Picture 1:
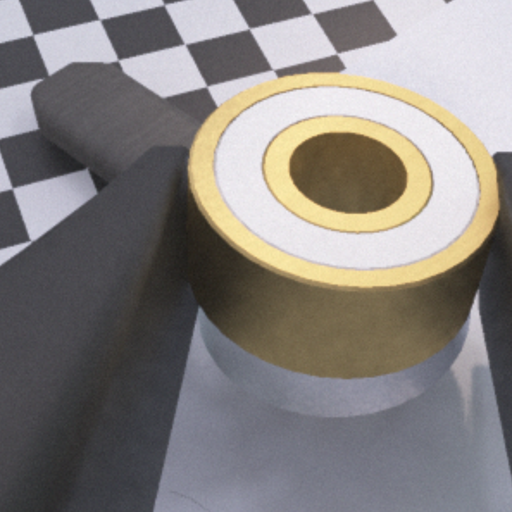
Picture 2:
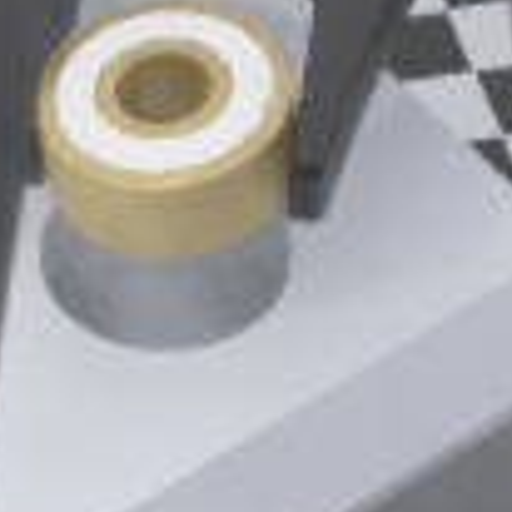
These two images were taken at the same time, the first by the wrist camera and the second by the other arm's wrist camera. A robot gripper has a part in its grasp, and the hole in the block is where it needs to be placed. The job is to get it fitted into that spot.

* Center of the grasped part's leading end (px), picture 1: (333, 263)
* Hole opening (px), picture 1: (334, 304)
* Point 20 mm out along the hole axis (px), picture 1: (335, 161)
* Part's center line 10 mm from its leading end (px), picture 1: (346, 185)
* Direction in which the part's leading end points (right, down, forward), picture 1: [-0.14, 0.62, 0.77]
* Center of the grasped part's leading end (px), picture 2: (174, 160)
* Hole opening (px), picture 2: (166, 251)
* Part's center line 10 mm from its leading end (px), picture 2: (165, 98)
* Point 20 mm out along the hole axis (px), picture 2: (168, 127)
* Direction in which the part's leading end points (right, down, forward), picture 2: [0.05, 0.71, 0.71]
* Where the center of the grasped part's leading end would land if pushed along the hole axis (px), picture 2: (173, 225)
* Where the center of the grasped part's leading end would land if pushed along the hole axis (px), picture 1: (332, 334)

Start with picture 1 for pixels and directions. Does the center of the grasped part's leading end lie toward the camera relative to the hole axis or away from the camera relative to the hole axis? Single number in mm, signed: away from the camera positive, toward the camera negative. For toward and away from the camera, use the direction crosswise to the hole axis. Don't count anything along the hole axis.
-4

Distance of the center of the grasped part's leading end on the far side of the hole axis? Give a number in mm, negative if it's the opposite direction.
-4

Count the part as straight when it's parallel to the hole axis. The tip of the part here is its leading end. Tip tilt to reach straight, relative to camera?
2° away from the camera.

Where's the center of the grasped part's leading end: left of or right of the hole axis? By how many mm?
0 mm
